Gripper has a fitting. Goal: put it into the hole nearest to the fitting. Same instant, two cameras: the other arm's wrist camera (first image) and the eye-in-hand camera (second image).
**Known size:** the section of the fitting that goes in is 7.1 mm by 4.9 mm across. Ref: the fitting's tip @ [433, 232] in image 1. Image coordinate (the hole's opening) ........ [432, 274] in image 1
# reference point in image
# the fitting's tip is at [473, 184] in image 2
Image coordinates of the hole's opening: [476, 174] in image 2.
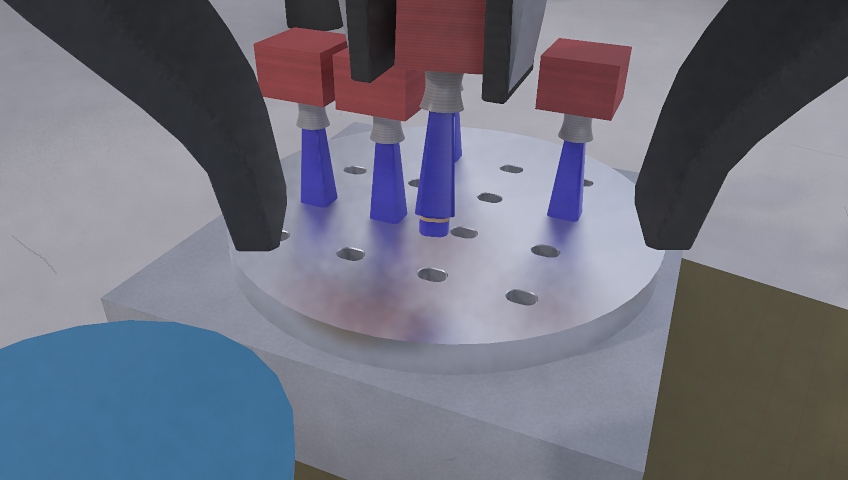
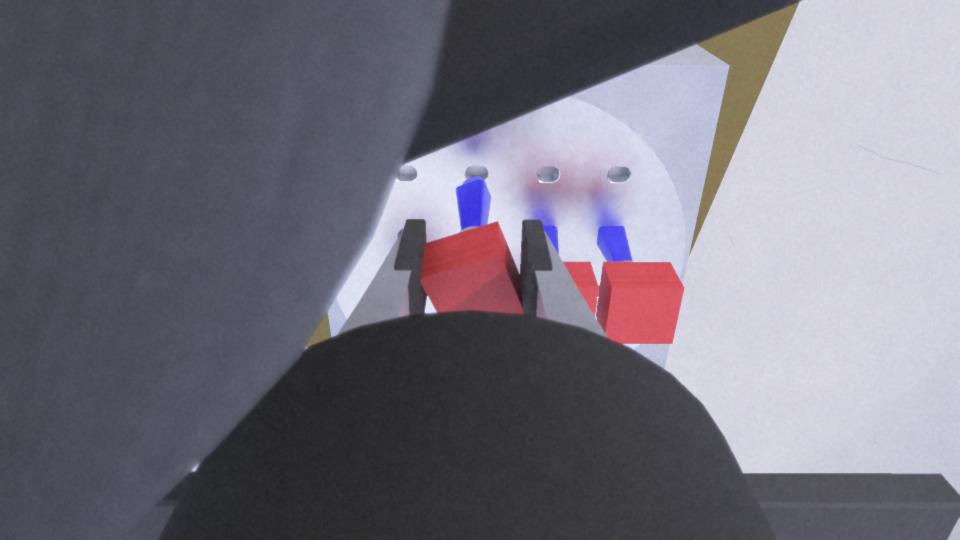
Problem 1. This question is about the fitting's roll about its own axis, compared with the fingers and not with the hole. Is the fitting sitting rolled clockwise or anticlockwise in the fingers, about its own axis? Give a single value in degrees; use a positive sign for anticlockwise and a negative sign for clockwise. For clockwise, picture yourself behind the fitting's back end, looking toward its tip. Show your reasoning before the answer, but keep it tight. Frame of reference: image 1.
Across its tip, its midline runs from [418, 231] to [448, 233]
Square in the fingers, that would run from [420, 229] to [447, 235]
So it's rolled about 20° anticlockwise
Final answer: +20

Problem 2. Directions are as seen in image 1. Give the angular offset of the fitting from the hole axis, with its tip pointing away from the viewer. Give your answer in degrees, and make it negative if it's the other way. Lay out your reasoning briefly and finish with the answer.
Tip at [433, 232]
50 mm back along its center line: [448, 8]
If it were straight, that would be at [438, 12]
The difference has a component of 6.0 px away from the viewer
At about 1.13 px/mm, that's 6.0 / 1.13 = 5.3 mm
Its back end leans asin(5.3 / 50) = 6° that way, so its tip points toward the viewer
Final answer: -6

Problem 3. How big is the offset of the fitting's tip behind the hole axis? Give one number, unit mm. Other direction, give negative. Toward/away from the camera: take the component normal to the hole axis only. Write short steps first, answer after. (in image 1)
Image 1: tip at [433, 232], hole at [432, 274]
Image 2: tip at [473, 184], hole at [476, 174]
Let g be the gap along the axis, d the offset away from image 1's camera, and s the offset to the right in image 1
s ≈ 0.1 mm
In image 1 it looks 9.8 mm out along the axis: 0.82 g + 0.57 d = 9.8
In image 2 it looks 3.0 mm out along the axis: 0.38 g + 0.86 d + 0.34 s = 3.0
Solving: g = 13.8 mm, d = -2.6 mm
Final answer: -2.6

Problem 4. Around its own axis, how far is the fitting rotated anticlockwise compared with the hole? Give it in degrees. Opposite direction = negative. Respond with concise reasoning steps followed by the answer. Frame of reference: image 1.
Across its tip, its midline runs from [418, 231] to [448, 233]
Matched to the hole, that would run from [420, 229] to [447, 235]
So it's rolled about 20° anticlockwise
Final answer: +20

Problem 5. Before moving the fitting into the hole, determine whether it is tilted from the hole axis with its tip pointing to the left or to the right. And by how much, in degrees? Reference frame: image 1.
left, 2°

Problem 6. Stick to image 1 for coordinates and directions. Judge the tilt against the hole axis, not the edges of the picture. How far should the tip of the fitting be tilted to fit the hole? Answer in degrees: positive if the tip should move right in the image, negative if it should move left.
+2°

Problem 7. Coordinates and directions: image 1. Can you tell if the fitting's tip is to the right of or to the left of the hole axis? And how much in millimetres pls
right, 0.1 mm

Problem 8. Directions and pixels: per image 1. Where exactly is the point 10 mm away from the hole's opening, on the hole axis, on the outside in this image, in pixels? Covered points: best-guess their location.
[433, 240]

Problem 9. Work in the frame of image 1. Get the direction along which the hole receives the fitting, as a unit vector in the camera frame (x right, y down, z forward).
[-0.02, 0.85, 0.52]

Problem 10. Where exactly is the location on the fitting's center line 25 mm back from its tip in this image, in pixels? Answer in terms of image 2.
[473, 230]

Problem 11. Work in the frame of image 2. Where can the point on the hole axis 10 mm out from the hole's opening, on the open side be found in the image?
[476, 186]

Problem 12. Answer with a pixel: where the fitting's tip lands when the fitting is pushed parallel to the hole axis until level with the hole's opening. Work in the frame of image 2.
[473, 167]

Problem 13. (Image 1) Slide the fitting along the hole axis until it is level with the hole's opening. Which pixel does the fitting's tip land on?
[432, 280]
